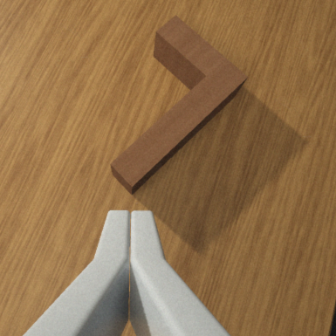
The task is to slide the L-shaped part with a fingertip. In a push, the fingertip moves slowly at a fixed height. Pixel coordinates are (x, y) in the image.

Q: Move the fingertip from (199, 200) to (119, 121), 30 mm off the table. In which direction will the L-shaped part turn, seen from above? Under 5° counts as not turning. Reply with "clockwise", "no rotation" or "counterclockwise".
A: clockwise
